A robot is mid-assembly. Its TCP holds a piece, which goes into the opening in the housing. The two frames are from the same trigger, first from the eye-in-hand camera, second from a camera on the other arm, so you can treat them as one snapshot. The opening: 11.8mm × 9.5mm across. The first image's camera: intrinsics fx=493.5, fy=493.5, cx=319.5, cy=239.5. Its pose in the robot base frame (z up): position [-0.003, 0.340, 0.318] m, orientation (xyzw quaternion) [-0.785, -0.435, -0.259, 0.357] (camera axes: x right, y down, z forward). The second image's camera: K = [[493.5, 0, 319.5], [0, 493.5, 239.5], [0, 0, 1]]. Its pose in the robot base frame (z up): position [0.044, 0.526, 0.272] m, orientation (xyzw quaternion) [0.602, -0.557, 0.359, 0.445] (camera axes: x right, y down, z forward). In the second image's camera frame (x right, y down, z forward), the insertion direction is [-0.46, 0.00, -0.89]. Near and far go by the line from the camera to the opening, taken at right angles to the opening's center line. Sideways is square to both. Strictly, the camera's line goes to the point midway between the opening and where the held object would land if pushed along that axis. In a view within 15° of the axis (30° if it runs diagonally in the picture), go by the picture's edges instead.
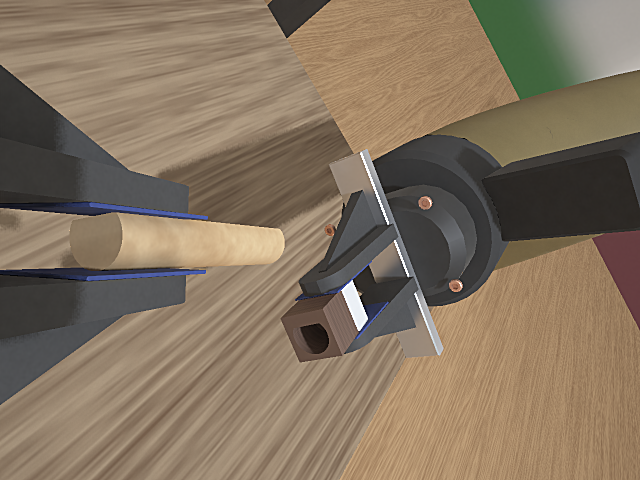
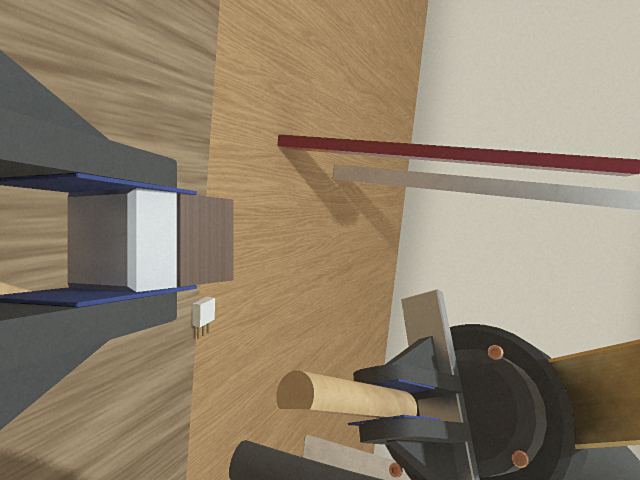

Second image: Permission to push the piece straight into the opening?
Not yet. Tilt the piece's back end 20.3° toward the top of the picture and 3.6° away from the viewer, pivoting on its tip. Turn it 8.7° anticlockwise, as seen from its back end. Move the piece 35.3 mm toward the top of the picture and 1.5 mm away from the viewer. Then slide it straight in.
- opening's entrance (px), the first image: [310, 336]
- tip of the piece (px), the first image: [265, 243]
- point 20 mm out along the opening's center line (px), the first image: [278, 374]
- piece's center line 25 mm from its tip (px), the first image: [205, 240]
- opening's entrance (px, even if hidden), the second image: [201, 240]
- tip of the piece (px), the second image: [294, 394]
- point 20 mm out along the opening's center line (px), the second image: [259, 240]
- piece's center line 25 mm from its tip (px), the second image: [354, 402]
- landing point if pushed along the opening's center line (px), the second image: [247, 420]
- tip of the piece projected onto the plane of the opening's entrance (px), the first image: [297, 222]
